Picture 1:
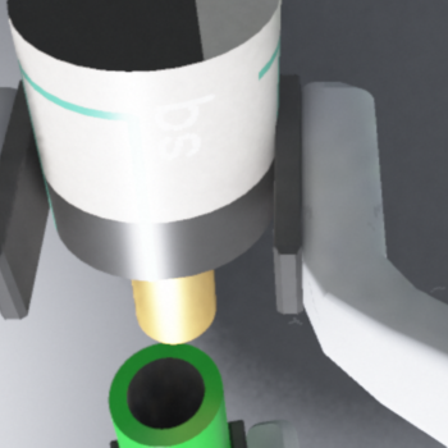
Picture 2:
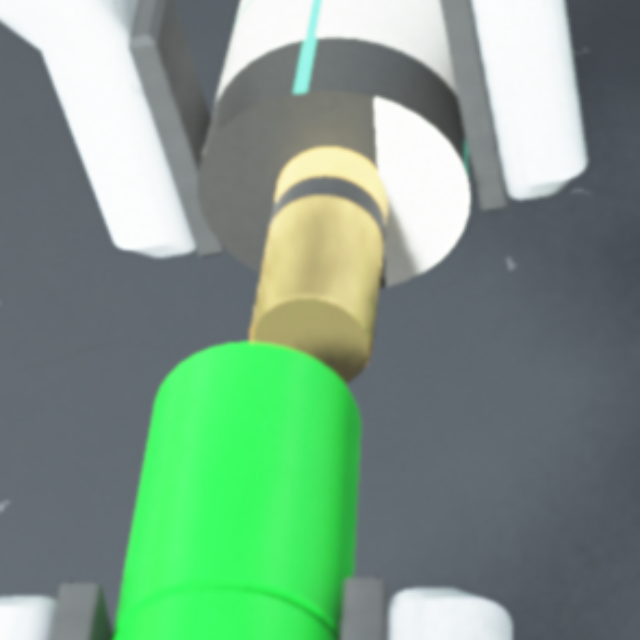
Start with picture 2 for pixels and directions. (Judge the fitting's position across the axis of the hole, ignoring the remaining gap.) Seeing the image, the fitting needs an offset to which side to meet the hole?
The left
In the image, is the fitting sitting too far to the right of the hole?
Yes
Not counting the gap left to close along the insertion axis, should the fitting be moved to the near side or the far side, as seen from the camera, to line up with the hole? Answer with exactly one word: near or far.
near
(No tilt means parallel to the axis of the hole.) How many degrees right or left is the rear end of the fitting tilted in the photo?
2° right.
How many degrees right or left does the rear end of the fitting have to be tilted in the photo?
2° left.
